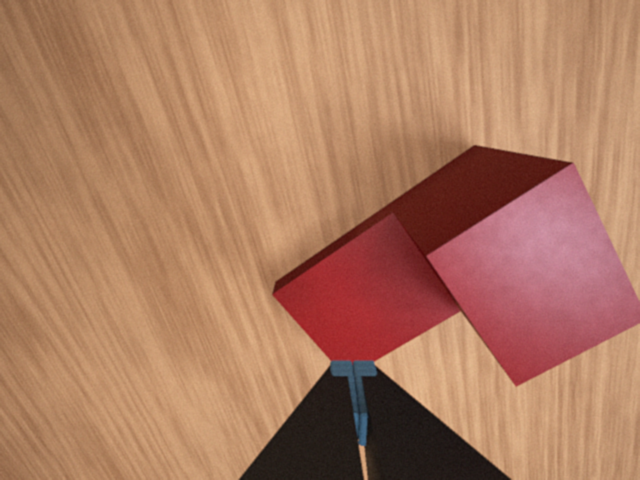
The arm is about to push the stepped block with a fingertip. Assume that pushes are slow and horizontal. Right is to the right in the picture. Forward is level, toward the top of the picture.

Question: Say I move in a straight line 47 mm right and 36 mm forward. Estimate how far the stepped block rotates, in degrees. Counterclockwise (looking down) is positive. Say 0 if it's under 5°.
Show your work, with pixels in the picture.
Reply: The push goes from [351, 374] to [523, 271].
In the picture, it goes mostly right.
The center of mass is at [455, 264]. Projected to the push's height, it's at [486, 296].
The push's line passes through the center of mass.
Pushing right, through the center of mass, slides it with almost no turn.
Answer: 0
